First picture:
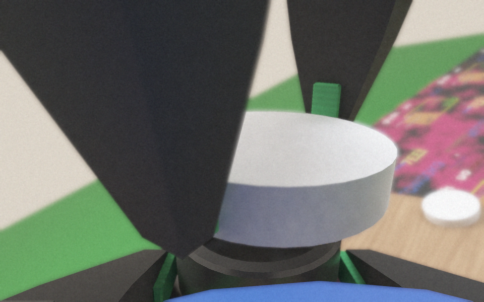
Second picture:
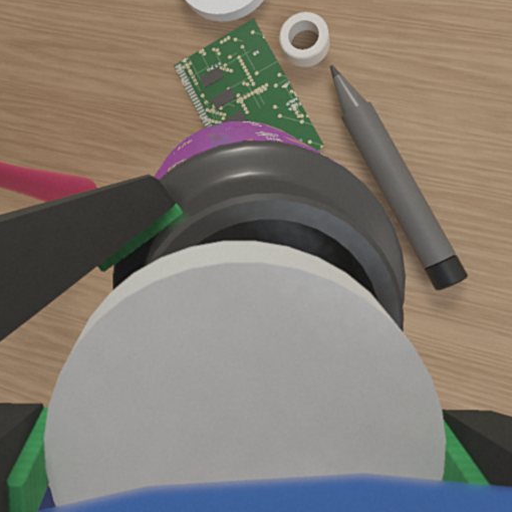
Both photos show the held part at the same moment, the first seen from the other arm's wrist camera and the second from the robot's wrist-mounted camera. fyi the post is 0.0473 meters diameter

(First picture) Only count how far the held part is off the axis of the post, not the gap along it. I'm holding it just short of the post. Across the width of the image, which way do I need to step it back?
To the left.
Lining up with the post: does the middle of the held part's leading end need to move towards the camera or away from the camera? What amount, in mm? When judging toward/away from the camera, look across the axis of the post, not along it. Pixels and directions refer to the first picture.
8.6 mm away
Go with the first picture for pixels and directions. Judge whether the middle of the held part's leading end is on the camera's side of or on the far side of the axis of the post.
Camera's side
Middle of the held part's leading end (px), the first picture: [270, 180]
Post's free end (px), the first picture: [257, 217]
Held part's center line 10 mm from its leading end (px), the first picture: [271, 141]
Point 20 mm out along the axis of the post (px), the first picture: [258, 152]
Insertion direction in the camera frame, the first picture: [0.00, 0.95, 0.32]
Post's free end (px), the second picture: [267, 328]
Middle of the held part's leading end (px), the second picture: [238, 412]
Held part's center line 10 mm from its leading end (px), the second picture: [242, 449]
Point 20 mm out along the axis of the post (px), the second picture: [281, 381]
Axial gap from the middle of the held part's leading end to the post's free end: 15.8 mm
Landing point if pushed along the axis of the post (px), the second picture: [234, 366]
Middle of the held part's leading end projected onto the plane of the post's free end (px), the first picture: [268, 235]
